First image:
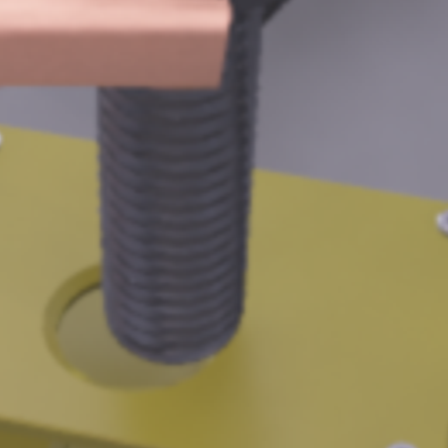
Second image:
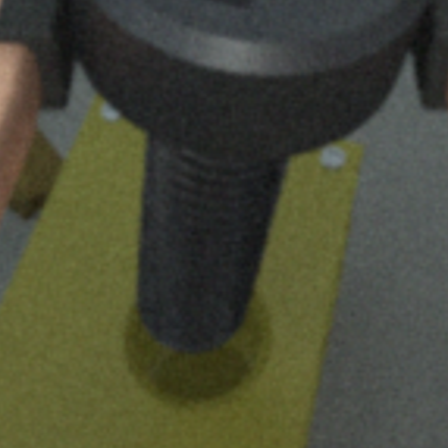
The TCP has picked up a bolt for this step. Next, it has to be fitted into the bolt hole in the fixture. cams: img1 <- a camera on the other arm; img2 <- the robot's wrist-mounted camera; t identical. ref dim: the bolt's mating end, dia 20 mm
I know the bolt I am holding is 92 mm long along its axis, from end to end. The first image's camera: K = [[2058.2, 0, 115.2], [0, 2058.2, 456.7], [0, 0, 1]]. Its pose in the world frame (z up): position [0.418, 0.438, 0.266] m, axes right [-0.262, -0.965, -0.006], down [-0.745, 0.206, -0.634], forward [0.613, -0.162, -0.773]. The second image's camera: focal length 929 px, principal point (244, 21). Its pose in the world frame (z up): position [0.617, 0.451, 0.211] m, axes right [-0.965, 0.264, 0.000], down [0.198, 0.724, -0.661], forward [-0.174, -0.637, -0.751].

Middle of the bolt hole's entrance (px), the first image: (133, 323)
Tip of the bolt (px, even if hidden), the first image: (173, 311)
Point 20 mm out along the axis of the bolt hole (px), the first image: (133, 219)
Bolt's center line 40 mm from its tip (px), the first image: (176, 115)
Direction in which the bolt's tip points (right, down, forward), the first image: [0.01, 0.54, 0.84]
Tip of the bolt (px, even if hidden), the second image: (192, 300)
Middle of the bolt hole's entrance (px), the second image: (198, 334)
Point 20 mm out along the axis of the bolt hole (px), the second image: (193, 281)
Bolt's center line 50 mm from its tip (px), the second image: (219, 141)
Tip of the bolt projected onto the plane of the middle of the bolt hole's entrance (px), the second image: (192, 303)
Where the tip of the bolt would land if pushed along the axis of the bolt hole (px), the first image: (173, 317)

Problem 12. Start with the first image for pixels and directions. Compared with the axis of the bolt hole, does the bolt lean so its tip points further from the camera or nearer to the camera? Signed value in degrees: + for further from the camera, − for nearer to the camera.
7

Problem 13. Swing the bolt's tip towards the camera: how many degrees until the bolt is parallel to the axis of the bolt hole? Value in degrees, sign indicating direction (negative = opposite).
7

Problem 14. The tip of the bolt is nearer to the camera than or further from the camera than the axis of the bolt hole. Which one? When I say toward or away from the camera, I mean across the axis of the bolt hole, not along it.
Further

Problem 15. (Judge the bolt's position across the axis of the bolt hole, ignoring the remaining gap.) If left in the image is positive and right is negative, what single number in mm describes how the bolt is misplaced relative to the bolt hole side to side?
-5.6 mm

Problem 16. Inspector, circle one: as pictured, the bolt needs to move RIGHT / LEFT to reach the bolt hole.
Left
